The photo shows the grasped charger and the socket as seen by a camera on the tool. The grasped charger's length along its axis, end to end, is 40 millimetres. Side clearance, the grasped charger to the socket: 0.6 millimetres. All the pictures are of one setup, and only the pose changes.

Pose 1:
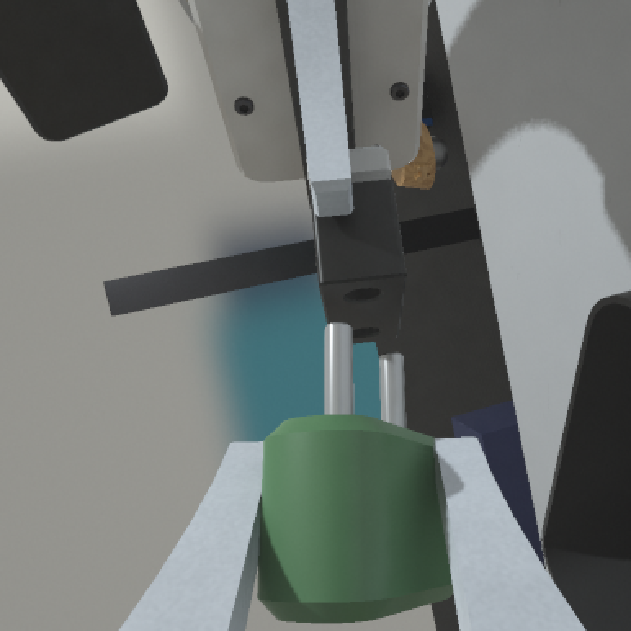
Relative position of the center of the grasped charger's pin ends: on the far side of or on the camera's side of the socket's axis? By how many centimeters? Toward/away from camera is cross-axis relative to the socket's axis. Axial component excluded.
Far side, 0.02 cm
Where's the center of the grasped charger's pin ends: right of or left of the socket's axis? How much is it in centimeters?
0.00 cm
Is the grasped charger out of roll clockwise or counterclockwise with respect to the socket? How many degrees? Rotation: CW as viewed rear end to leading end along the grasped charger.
Counterclockwise, 27°
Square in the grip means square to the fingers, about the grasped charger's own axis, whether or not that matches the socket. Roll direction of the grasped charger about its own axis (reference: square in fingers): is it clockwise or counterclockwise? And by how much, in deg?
Counterclockwise, 27°
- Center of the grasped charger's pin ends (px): (367,341)
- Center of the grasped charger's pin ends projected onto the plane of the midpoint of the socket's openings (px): (364,316)

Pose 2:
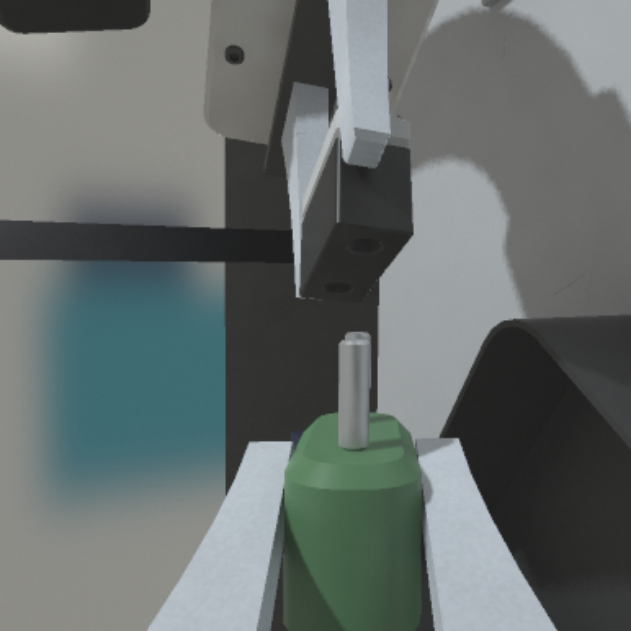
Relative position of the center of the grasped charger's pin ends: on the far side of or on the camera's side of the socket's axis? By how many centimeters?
Camera's side, 0.94 cm
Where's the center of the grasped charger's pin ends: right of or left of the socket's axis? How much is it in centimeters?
Right, 0.10 cm
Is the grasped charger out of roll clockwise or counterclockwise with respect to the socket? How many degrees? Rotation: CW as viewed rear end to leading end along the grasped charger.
Counterclockwise, 17°
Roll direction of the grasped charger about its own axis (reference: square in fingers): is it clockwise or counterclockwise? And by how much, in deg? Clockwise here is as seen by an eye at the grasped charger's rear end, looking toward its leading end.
0°
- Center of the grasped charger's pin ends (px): (356,336)
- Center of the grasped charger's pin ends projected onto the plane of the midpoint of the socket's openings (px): (356,246)

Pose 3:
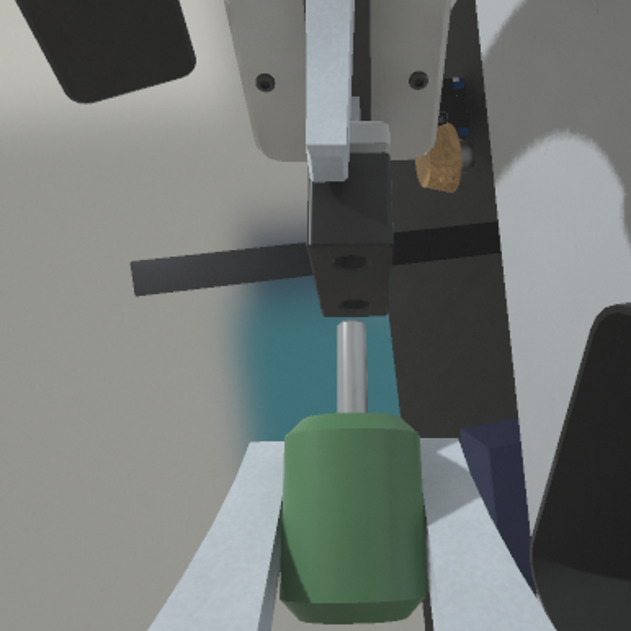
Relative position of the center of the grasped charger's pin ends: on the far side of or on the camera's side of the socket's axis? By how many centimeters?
0.00 cm
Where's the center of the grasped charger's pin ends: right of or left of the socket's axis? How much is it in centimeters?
0.00 cm
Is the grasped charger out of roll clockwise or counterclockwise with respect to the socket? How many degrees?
0°
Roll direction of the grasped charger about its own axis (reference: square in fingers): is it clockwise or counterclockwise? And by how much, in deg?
0°
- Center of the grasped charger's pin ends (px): (353,341)
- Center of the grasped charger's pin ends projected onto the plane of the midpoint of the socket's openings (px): (353,286)

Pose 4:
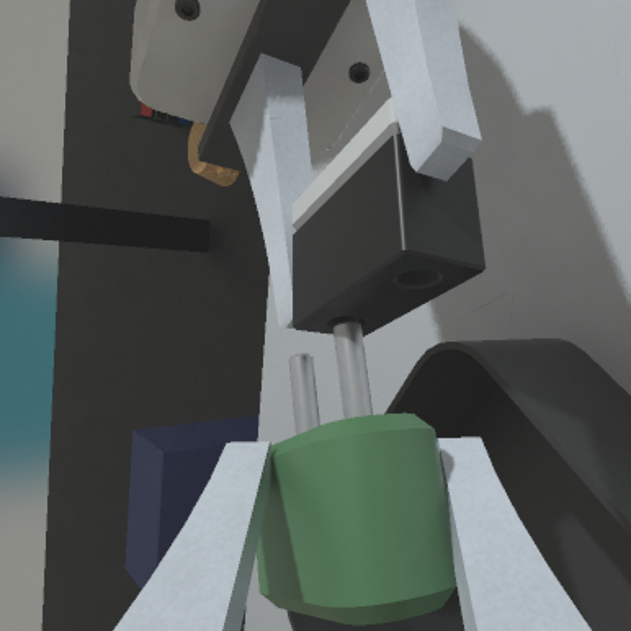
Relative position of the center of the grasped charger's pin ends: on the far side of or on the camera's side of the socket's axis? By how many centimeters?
Far side, 1.62 cm
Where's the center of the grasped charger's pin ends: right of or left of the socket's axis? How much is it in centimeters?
Left, 0.90 cm
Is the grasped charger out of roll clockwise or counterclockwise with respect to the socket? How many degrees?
Counterclockwise, 3°
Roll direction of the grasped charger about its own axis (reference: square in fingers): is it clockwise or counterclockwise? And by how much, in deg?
Clockwise, 28°
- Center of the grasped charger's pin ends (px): (321,341)
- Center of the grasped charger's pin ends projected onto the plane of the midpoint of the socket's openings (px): (321,339)

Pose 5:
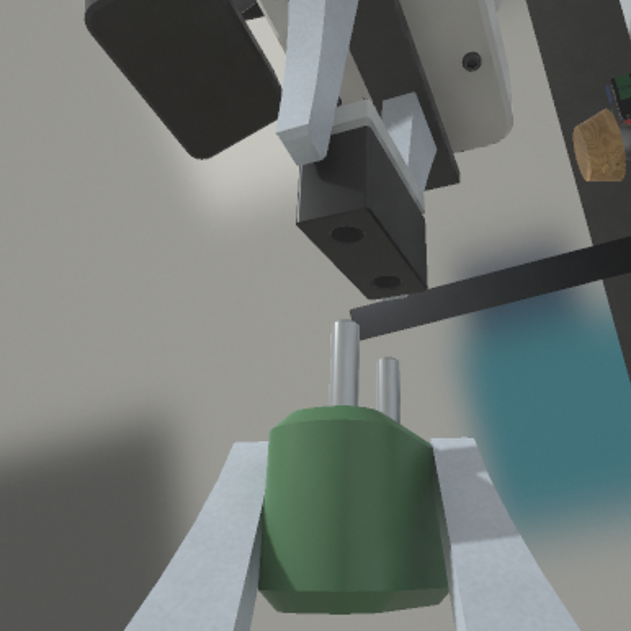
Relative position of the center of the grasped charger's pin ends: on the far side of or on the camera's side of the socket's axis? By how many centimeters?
Far side, 0.02 cm
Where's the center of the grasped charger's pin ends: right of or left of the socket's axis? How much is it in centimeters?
Right, 0.01 cm
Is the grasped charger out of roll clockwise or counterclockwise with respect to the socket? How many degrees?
0°
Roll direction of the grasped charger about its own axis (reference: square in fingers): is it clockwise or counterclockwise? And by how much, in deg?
Counterclockwise, 22°
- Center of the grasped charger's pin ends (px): (368,343)
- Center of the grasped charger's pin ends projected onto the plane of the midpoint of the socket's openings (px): (368,262)
